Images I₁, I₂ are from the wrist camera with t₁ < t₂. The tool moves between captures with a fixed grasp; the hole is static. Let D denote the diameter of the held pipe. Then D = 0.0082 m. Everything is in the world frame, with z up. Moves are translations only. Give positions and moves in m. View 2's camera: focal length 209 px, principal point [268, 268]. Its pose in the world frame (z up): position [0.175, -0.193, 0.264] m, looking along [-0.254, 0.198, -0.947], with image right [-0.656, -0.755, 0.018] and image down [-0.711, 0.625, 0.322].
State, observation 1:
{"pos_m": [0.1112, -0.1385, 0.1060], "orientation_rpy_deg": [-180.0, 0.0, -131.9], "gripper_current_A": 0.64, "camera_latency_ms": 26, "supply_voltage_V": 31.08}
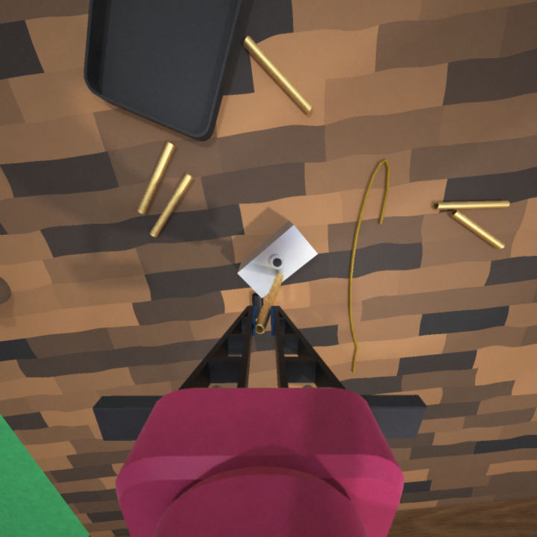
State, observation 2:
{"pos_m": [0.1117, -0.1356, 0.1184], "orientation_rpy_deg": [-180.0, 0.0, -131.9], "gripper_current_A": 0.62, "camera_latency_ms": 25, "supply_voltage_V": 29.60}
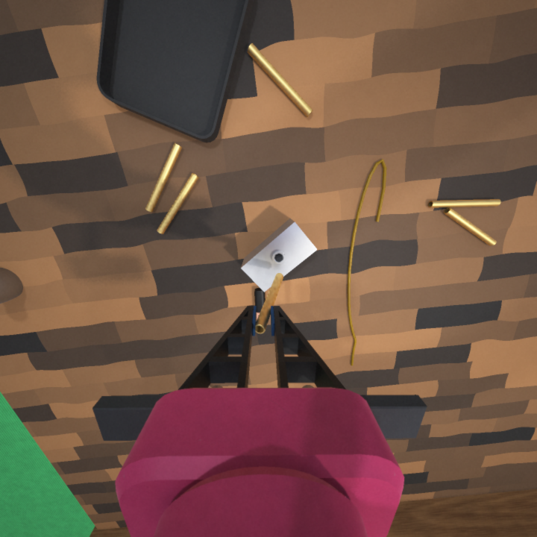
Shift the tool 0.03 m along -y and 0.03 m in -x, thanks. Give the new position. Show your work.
Now at [0.1117, -0.1356, 0.1184]
Move by [-0.0300, -0.0300, 0.0000]
x: 0.1117 - 0.0300 = 0.0817
y: -0.1356 - 0.0300 = -0.1656
z: 0.1184 + 0.0000 = 0.1184
=> [0.0817, -0.1656, 0.1184]
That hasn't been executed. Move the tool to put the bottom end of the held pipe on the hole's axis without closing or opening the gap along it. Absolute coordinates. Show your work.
Now at [0.1117, -0.1356, 0.1184]
Move by [0.0119, -0.0104, 0.0000]
x: 0.1117 + 0.0119 = 0.1236
y: -0.1356 - 0.0104 = -0.1460
z: 0.1184 + 0.0000 = 0.1184
=> [0.1236, -0.1460, 0.1184]
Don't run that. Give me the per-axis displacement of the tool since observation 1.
[0.0005, 0.0029, 0.0124]
